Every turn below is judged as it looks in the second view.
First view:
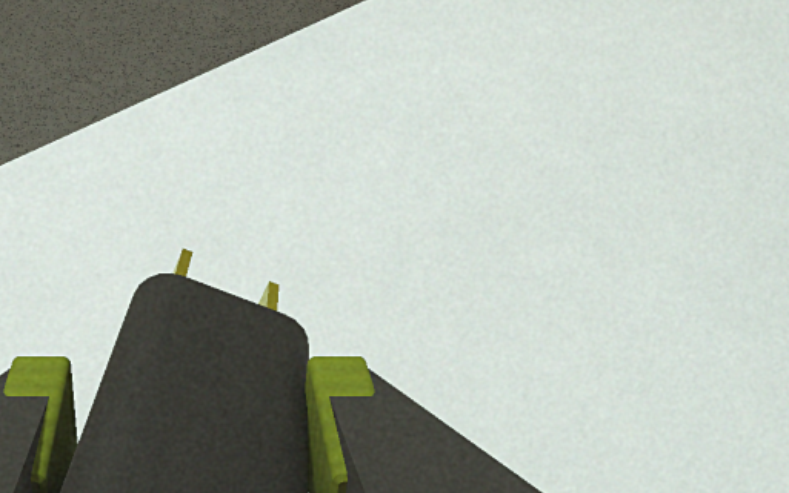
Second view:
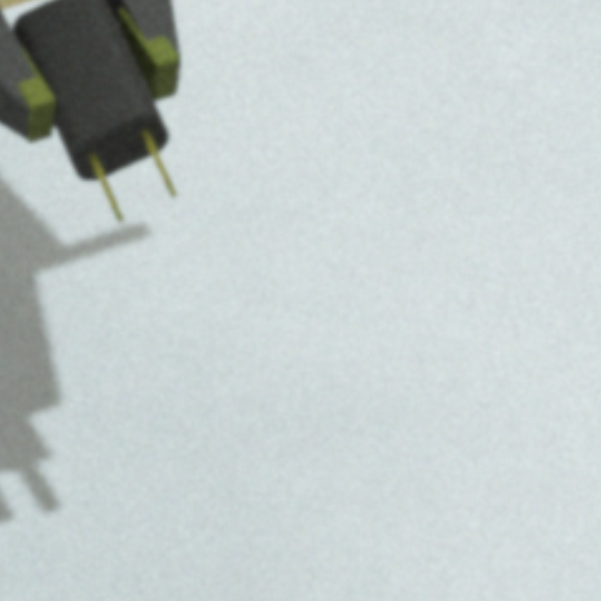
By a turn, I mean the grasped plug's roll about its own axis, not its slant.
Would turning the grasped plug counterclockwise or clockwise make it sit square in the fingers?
clockwise
